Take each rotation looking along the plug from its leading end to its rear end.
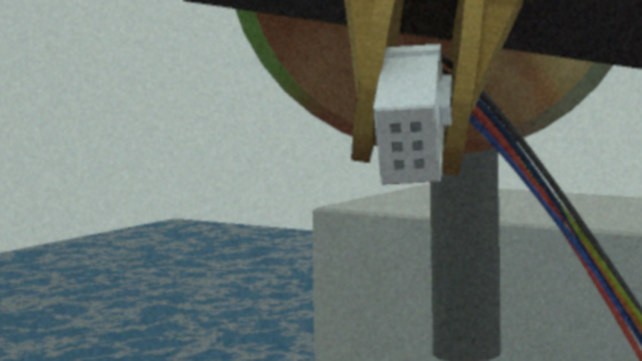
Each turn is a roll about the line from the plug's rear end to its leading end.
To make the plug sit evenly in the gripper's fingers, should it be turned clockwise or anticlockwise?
Clockwise
